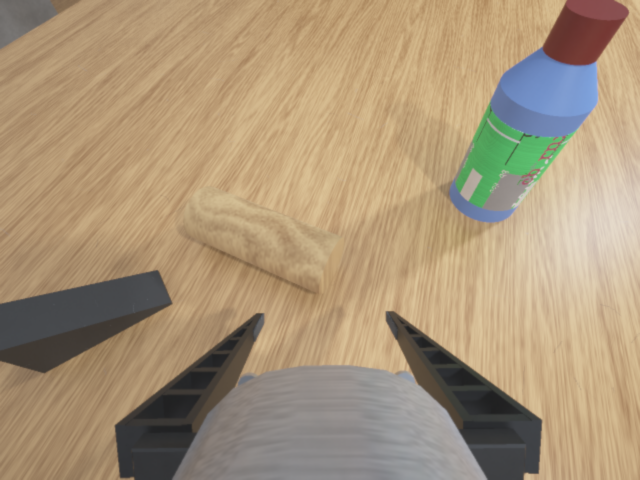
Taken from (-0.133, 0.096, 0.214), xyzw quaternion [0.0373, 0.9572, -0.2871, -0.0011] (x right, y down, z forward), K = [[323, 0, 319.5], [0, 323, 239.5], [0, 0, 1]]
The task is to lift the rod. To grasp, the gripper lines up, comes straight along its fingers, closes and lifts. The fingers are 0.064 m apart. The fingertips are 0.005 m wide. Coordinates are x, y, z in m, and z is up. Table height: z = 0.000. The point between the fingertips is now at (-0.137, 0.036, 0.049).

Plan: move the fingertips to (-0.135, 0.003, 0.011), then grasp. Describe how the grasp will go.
It slips out as the fingers close.

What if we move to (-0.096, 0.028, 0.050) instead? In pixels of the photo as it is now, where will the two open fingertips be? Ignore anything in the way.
(188, 308) and (307, 306)

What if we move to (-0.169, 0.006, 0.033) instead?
(320, 275) and (423, 273)

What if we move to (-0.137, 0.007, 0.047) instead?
(266, 270) and (375, 268)
